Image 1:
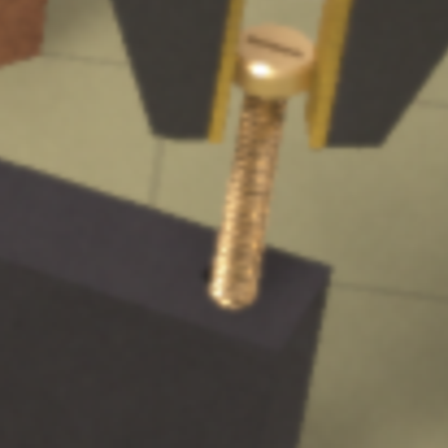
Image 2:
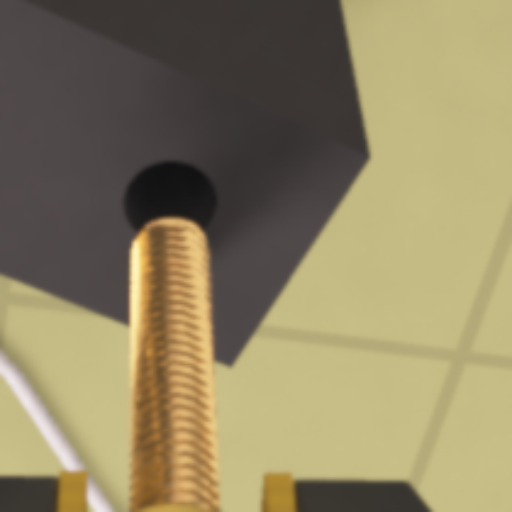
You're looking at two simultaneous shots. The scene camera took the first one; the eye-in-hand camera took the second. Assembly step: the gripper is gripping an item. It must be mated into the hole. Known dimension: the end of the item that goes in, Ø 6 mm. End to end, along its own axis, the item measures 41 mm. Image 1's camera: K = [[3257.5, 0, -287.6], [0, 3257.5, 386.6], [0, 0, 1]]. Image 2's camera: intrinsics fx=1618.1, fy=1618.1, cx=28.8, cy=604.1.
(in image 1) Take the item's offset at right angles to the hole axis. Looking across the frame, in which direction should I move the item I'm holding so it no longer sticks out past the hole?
To the left.

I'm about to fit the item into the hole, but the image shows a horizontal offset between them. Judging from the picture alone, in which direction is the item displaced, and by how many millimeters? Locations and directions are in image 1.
Right, 0.9 mm.

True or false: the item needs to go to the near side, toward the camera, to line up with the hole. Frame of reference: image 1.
False

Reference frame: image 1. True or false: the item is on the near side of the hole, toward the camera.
True

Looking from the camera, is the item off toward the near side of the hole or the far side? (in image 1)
Near side
